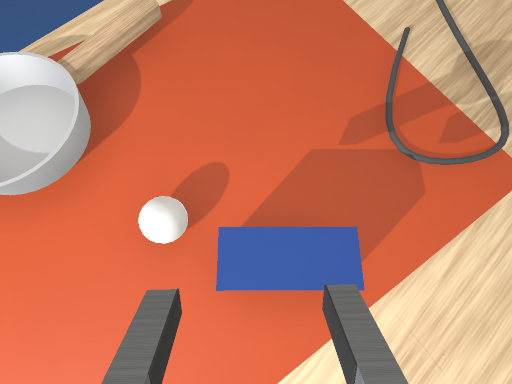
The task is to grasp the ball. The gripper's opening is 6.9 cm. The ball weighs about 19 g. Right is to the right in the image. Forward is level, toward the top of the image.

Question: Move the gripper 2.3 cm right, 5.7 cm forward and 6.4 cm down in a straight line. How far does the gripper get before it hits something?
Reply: About 5.3 cm
